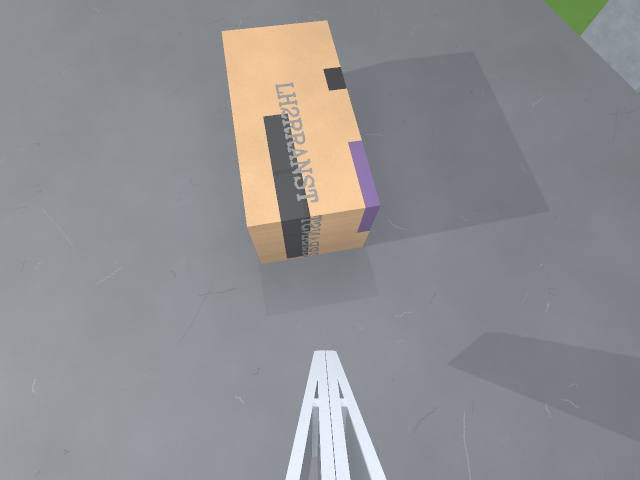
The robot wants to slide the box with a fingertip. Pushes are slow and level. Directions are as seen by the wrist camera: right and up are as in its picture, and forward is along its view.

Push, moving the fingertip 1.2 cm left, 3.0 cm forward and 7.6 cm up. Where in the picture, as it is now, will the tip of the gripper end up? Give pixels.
(298, 175)

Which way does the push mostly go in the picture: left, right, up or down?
up

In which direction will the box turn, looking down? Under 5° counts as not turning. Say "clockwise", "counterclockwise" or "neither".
neither

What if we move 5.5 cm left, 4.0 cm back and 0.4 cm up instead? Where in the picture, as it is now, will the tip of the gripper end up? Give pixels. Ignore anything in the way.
(114, 409)
